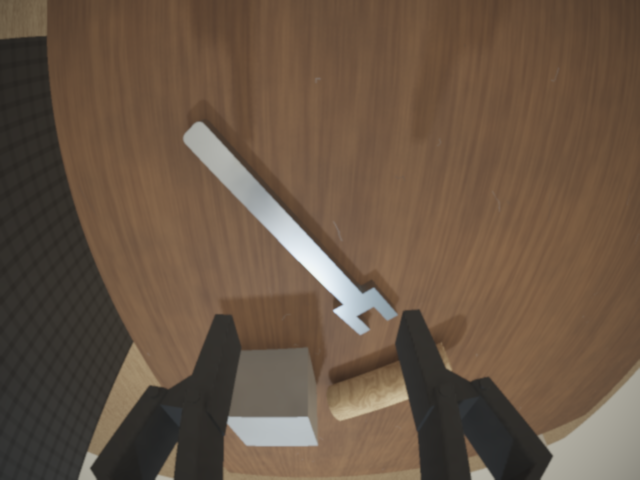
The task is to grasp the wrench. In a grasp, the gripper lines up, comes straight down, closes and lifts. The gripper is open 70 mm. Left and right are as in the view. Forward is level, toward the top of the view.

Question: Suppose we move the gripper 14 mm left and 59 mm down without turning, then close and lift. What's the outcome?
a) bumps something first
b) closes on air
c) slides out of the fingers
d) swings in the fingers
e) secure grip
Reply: e
